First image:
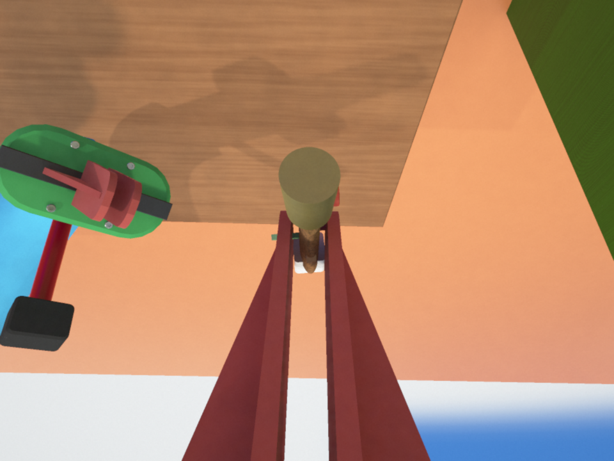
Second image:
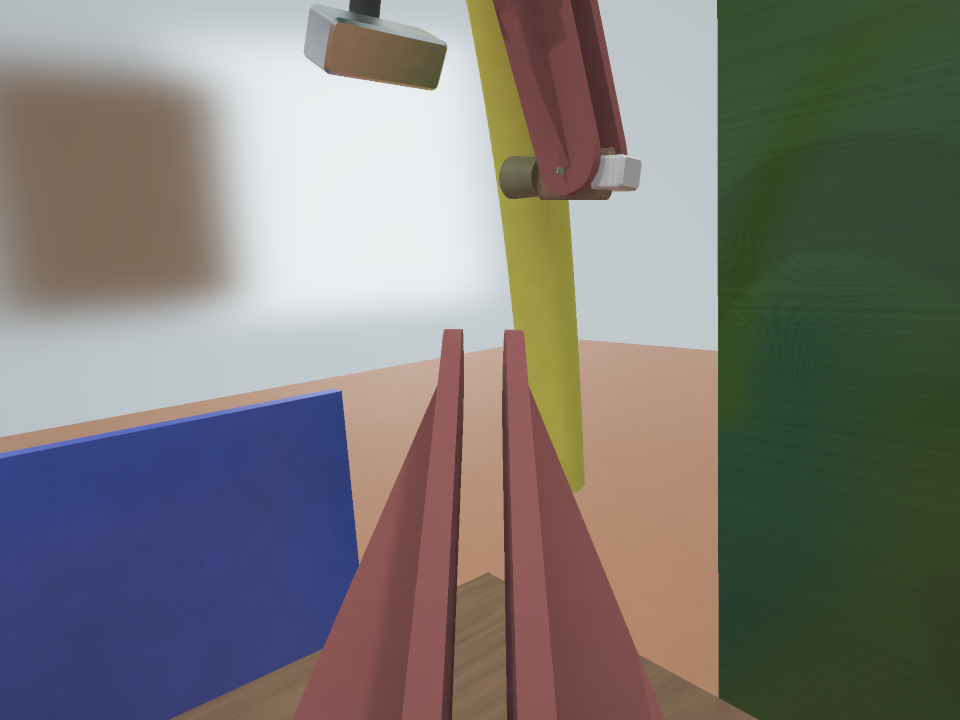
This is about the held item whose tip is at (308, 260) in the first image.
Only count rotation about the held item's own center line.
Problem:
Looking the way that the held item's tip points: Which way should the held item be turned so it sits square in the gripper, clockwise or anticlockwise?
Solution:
Clockwise

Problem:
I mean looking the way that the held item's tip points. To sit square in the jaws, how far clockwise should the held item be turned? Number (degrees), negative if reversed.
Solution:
5

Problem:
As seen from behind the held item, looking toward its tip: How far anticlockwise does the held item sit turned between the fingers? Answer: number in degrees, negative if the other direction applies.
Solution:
5
